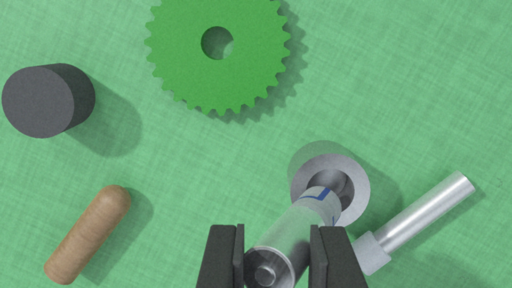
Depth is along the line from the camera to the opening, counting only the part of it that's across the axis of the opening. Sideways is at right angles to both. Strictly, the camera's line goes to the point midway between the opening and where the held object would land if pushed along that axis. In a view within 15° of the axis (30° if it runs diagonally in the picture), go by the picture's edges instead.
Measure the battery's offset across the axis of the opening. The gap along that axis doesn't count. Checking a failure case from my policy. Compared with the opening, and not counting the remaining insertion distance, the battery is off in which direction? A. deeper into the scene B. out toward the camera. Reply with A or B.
A
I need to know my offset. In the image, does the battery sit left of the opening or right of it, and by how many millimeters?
Left of it, 5 mm
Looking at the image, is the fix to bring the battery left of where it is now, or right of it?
The fix is to bring it right.
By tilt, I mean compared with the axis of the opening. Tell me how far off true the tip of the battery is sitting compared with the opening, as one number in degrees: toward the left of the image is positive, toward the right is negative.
-20°
